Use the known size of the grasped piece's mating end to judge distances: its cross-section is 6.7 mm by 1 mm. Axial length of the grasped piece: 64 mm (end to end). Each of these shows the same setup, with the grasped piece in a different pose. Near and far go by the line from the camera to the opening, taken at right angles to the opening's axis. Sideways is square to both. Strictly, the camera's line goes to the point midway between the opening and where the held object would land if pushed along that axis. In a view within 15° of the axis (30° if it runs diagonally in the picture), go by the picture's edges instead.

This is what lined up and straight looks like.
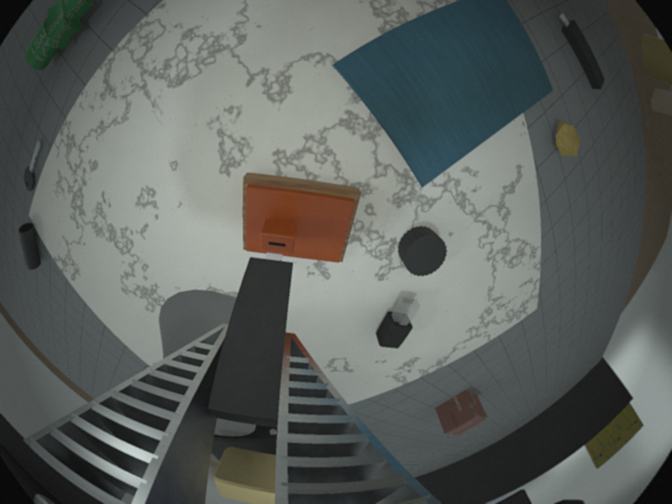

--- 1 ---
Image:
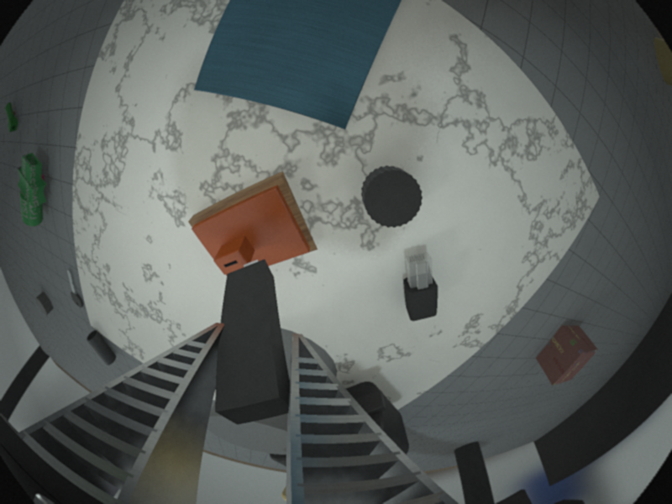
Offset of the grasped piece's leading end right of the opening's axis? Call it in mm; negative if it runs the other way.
8

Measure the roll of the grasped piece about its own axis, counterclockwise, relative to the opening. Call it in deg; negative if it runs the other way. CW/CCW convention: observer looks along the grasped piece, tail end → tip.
-6

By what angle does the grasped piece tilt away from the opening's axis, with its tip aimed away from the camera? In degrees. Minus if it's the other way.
11
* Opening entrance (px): (230, 263)

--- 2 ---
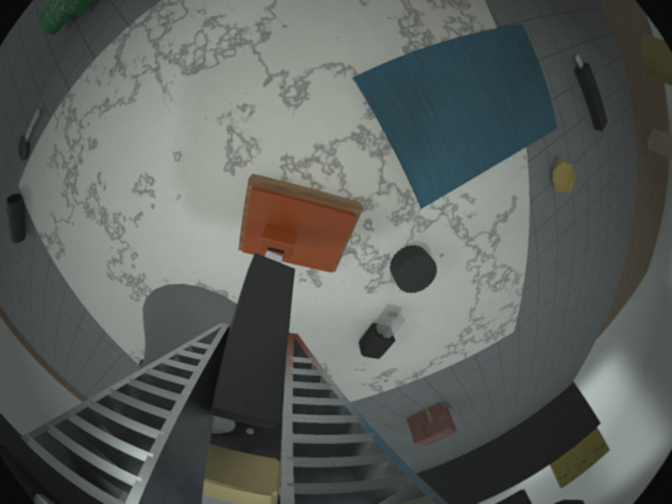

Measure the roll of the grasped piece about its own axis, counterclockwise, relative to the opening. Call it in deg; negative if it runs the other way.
-11

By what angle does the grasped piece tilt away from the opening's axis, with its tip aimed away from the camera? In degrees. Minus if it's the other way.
0
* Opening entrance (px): (275, 250)
